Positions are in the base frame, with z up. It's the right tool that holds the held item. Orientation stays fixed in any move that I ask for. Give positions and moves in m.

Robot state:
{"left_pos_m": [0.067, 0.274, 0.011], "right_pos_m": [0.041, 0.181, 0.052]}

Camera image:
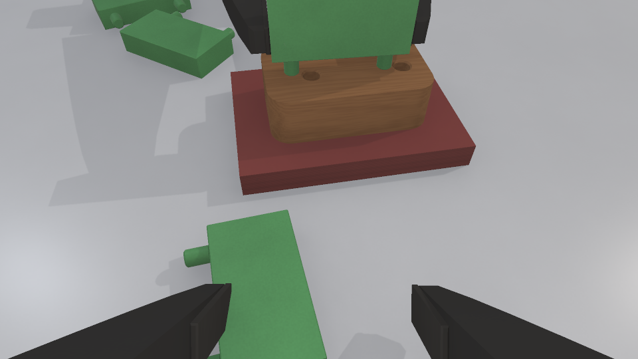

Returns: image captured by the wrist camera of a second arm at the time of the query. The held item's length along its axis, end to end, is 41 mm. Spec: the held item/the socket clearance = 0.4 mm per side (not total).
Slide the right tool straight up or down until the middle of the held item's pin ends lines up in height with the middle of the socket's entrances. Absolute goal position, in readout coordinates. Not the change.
[0.041, 0.181, 0.052]
